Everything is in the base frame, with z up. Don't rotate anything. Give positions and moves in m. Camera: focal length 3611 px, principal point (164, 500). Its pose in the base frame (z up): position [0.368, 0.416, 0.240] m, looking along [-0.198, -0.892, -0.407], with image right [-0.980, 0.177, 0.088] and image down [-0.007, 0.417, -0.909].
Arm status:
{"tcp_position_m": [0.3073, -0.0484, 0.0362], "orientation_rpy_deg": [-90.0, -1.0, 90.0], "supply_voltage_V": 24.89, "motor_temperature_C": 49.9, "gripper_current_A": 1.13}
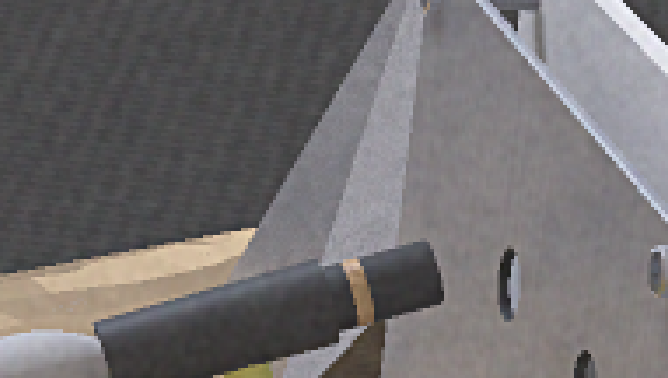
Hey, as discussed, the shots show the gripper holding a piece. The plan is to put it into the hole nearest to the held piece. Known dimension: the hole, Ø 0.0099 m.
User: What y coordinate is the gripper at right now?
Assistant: -0.0484
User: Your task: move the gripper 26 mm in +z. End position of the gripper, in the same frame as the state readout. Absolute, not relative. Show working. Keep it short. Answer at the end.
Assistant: Now at [0.3073, -0.0484, 0.0362]
Move by [0.0000, 0.0000, 0.0260]
x: 0.3073 + 0.0000 = 0.3073
y: -0.0484 + 0.0000 = -0.0484
z: 0.0362 + 0.0260 = 0.0622
=> [0.3073, -0.0484, 0.0622]
